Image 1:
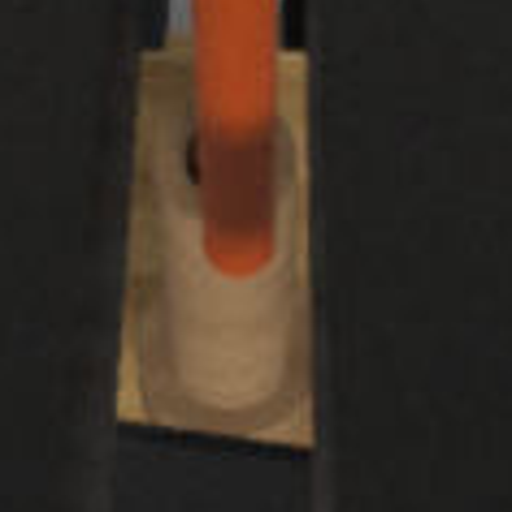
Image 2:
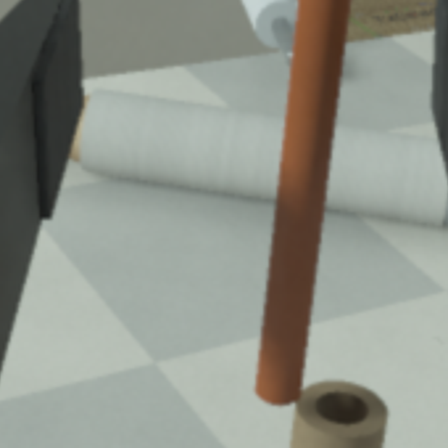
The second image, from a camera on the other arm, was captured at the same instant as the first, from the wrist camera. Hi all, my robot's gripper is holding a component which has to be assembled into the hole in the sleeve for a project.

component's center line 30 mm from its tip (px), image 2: [315, 77]
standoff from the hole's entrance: 2.0 mm
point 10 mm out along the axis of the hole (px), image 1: [224, 87]
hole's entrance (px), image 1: [225, 157]
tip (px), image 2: [277, 394]
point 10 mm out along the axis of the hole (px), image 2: [355, 311]
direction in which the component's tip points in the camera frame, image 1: [0.00, 0.50, 0.87]
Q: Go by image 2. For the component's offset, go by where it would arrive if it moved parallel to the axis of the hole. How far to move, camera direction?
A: 2.3 mm away from the camera.
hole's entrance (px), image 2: [341, 407]
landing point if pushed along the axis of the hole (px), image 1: [239, 258]
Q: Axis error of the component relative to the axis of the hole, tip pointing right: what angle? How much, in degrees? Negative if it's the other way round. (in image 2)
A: 0
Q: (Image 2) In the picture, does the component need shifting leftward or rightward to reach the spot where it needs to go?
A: It needs shifting rightward.
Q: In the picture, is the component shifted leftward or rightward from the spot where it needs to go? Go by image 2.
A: It's shifted leftward.
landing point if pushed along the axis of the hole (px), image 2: [275, 413]
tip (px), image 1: [239, 244]
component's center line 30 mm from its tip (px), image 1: [234, 21]
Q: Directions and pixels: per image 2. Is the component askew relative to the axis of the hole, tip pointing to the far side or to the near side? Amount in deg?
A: 0°
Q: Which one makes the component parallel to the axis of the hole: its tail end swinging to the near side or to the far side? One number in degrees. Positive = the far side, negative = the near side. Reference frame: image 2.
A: 0
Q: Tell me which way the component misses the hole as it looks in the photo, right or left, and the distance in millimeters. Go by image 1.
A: Right, 0.7 millimeters
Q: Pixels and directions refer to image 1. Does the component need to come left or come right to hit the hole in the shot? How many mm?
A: Left, 0.7 mm
